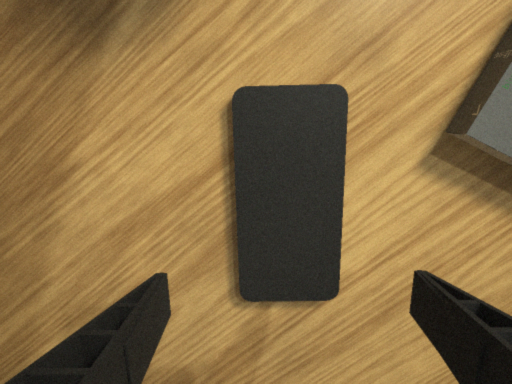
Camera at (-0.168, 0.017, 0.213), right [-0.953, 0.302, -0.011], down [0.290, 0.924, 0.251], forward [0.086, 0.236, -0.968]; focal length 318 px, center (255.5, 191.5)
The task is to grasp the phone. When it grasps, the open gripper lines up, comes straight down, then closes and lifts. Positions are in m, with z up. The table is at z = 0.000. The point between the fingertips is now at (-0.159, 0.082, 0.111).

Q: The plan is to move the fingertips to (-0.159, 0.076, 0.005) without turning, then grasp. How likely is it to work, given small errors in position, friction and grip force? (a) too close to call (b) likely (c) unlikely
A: c
